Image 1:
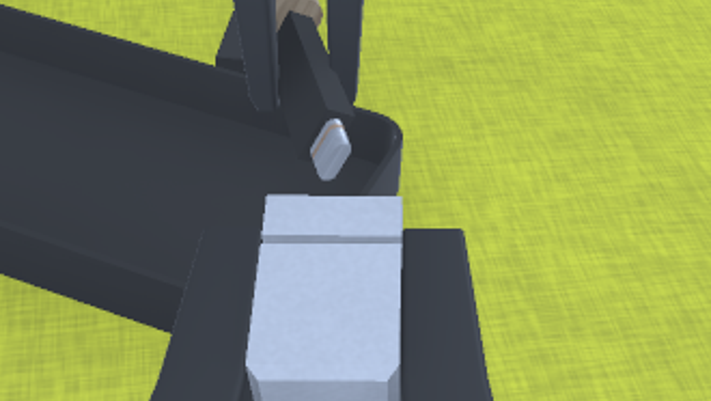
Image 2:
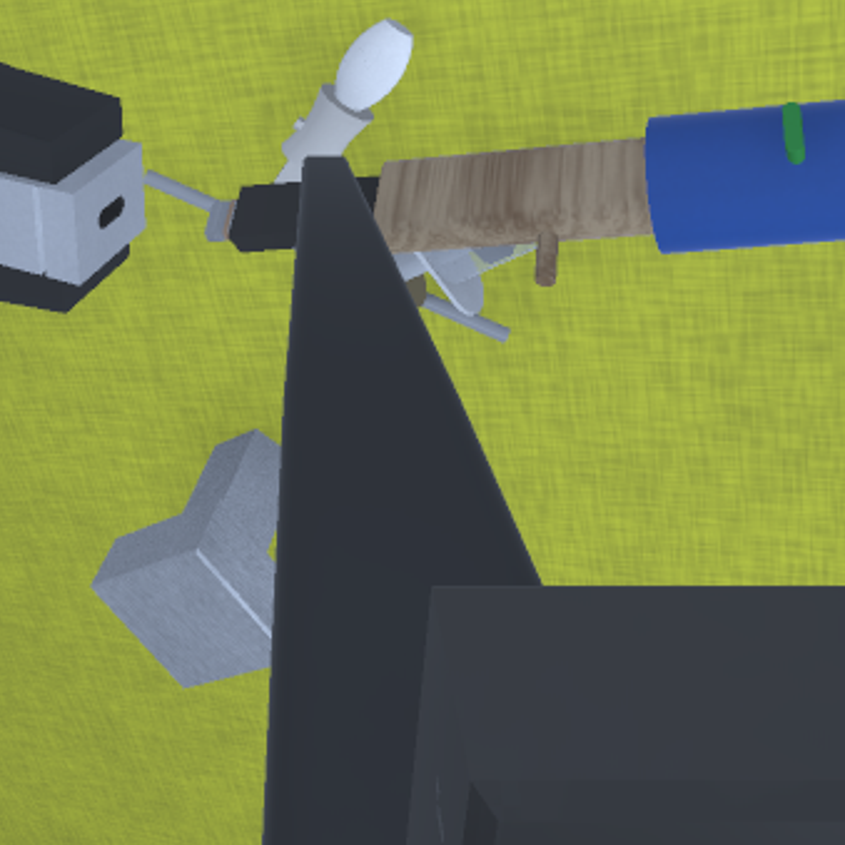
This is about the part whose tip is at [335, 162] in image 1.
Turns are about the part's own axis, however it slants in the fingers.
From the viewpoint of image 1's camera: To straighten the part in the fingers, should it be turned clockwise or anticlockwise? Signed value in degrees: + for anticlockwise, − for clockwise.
31
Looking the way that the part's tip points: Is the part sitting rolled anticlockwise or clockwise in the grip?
Anticlockwise
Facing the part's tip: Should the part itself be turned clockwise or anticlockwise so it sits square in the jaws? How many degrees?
Anticlockwise, 31°
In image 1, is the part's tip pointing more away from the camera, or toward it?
Toward
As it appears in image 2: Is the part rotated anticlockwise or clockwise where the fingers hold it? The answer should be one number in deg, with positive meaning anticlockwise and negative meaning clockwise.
31
